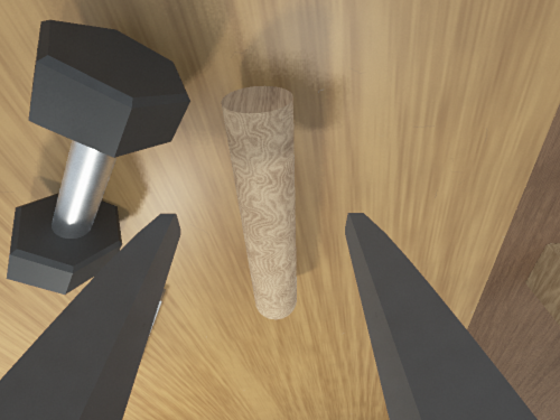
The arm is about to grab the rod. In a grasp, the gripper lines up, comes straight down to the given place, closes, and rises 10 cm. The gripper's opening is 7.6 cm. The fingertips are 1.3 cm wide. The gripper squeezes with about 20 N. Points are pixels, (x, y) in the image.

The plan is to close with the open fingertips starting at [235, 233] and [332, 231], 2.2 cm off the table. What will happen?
It's held firmly, and lifts cleanly.
